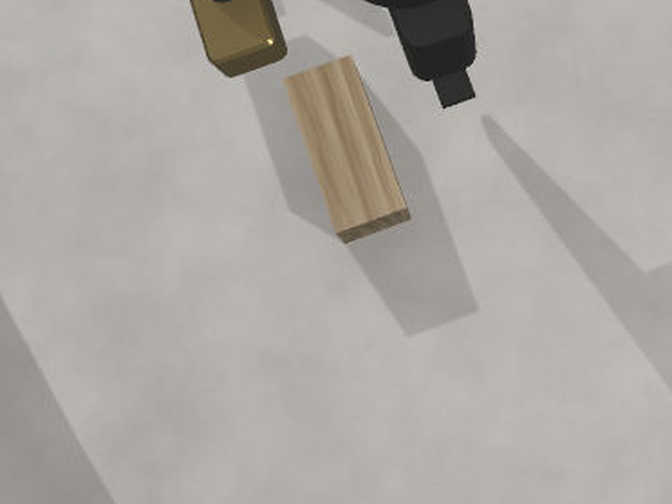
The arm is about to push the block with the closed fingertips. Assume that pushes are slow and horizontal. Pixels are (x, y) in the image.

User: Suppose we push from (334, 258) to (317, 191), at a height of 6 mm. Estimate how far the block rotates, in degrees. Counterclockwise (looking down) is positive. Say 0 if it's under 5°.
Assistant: 0
